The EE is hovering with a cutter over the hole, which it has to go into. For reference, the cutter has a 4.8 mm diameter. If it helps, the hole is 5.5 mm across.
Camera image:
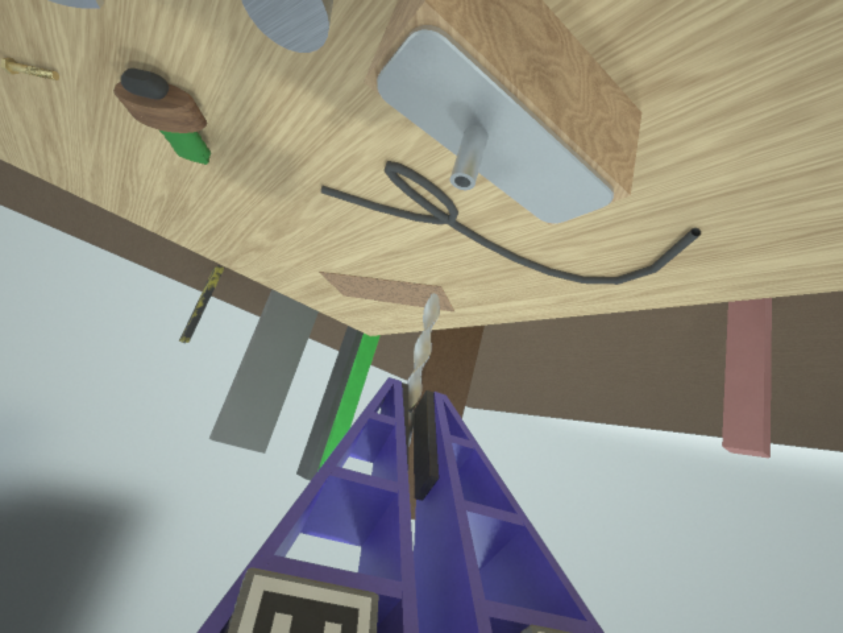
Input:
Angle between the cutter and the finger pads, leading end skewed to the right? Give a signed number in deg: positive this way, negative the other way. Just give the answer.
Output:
0
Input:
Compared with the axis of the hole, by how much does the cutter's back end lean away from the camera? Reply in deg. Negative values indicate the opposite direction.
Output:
-5
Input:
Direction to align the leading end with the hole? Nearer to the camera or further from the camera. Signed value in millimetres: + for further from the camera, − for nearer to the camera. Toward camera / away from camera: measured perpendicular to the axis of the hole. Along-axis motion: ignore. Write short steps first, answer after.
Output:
Leading end at (435, 297), hole at (462, 181)
Gap along the axis ≈ 41.2 mm
Pushed straight in, it lands at (467, 184)
Its miss has a component of 0.9 px further from the camera
Scale that way ≈ 1.94 px/mm
Offset = 0.9 / 1.94 = 0.5 mm
Answer: -0.5
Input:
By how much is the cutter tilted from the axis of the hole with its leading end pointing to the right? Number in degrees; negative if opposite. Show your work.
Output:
Leading end at (435, 297)
30 mm back along its center line: (412, 394)
If it were straight, that would be at (407, 395)
The difference has a component of 4.3 px to the right
At about 3.69 px/mm, that's 4.3 / 3.69 = 1.2 mm
Its back end leans asin(1.2 / 30) = 2° that way, so its leading end points to the left
Answer: -2
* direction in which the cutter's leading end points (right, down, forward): [0.23, -0.89, 0.39]
